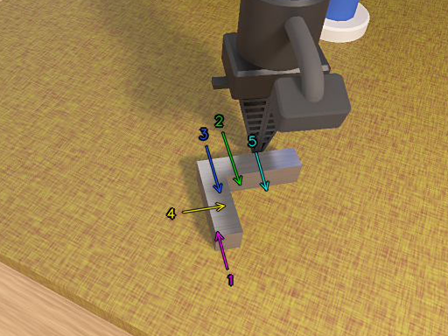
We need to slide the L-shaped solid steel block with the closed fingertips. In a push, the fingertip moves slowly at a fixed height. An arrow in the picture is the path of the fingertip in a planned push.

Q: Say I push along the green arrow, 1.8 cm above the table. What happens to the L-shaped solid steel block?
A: It slides along with almost no turn.
